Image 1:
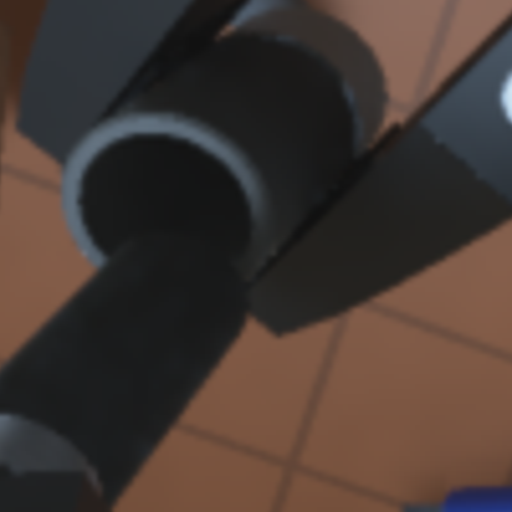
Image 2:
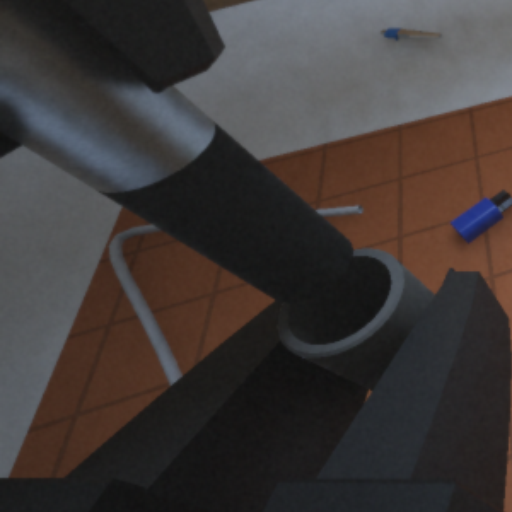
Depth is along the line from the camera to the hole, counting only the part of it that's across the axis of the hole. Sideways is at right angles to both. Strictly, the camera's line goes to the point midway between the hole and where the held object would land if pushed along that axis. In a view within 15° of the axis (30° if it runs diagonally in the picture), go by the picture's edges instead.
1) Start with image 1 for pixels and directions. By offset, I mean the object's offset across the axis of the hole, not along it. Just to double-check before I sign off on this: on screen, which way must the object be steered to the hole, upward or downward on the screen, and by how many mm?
Upward, 4.7 mm
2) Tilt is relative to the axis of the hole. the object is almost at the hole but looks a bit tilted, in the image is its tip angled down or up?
its tip is angled up.
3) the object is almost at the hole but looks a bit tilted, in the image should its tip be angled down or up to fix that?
its tip should be angled down.
